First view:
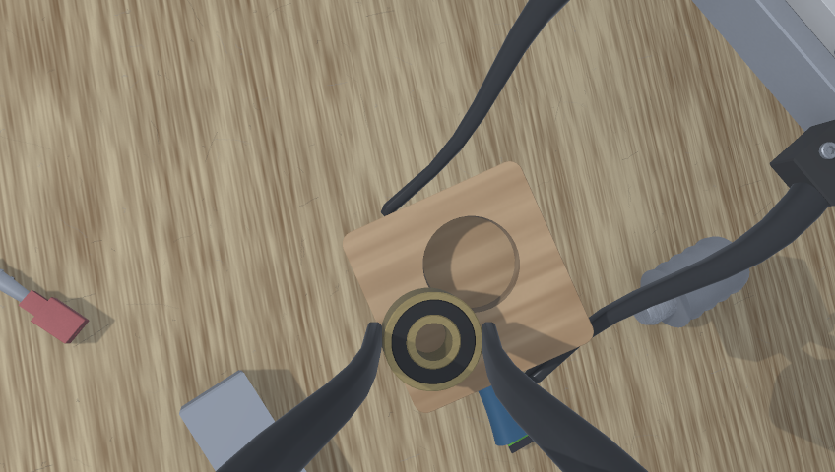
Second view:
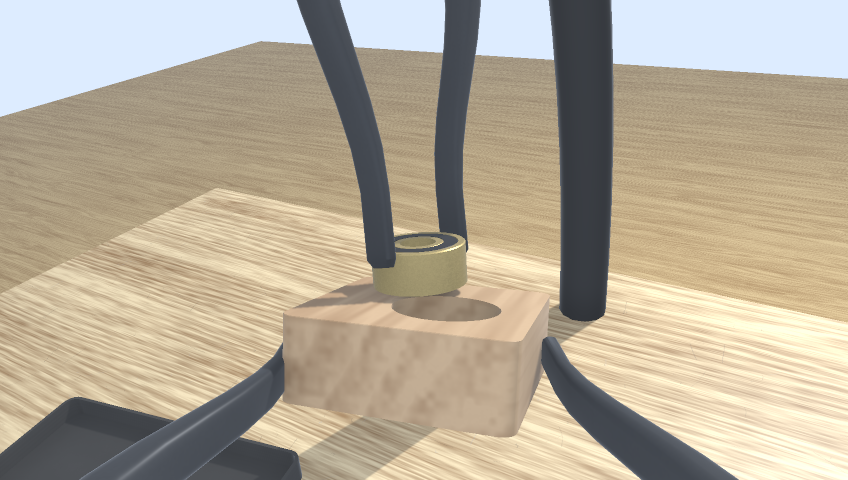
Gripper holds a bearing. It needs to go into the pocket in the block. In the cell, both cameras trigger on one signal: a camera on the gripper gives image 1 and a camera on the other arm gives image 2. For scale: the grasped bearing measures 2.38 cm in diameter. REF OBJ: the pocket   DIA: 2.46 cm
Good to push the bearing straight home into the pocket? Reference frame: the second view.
No. Tilt the bearing's tail end 6° right and 6° away from the camera, pivoting on its leading end. Shift the bearing 6 mm right and 20 mm towards the camera. Then slide it straight in.
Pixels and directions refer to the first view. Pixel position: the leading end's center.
(427, 334)
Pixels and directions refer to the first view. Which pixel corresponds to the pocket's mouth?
(471, 264)
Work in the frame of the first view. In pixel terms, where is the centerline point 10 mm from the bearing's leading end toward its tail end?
(433, 341)
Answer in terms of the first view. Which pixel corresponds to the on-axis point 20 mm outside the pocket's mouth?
(476, 269)
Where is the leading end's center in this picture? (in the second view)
(420, 281)
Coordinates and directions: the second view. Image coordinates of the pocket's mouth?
(446, 307)
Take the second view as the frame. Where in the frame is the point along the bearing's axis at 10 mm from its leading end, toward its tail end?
(417, 243)
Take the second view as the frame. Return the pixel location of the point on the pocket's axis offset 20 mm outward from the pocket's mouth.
(450, 218)
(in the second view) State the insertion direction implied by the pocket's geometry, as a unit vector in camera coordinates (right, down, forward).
[-0.04, 0.99, 0.14]
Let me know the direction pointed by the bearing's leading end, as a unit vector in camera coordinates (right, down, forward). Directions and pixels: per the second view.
[0.06, 0.97, 0.24]
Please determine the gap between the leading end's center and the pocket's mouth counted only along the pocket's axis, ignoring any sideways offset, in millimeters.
2
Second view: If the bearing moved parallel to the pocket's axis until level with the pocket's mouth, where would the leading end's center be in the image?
(420, 289)
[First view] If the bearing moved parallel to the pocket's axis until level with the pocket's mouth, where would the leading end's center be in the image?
(427, 333)
